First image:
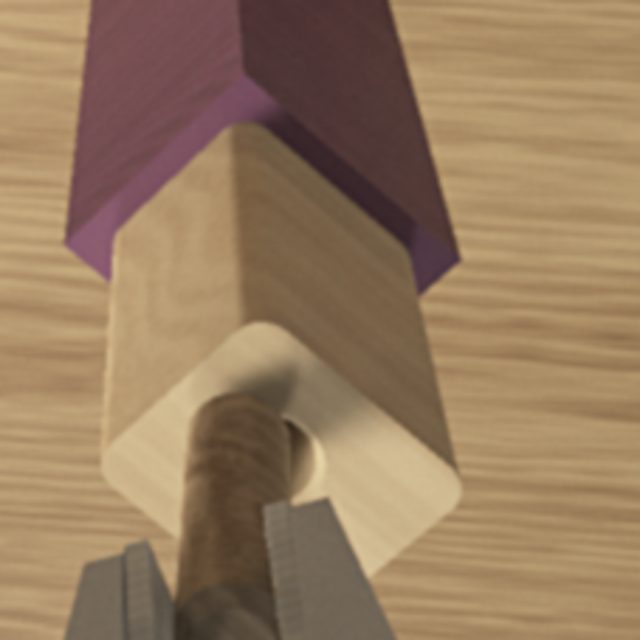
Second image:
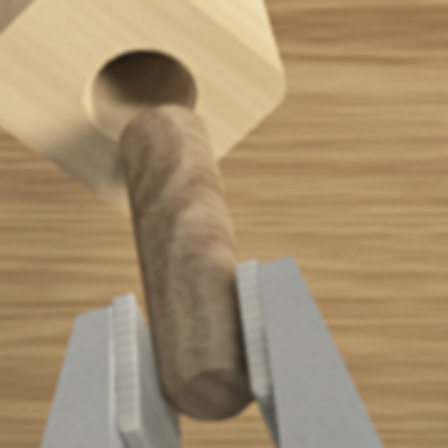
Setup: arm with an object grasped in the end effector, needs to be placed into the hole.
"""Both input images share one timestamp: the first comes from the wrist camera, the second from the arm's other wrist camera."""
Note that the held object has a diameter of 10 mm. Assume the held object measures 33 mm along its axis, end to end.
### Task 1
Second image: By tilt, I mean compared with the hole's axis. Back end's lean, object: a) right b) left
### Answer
a
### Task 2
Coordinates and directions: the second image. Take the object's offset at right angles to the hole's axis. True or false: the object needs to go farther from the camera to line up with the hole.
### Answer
False
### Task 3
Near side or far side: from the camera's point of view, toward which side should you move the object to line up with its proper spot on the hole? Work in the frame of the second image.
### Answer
Near side
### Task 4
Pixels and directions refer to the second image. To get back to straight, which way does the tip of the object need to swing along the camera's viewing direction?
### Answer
Away from the camera
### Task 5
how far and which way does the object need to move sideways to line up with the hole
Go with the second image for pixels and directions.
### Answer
1.8 mm left
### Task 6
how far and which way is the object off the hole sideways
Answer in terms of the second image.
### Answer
1.8 mm right
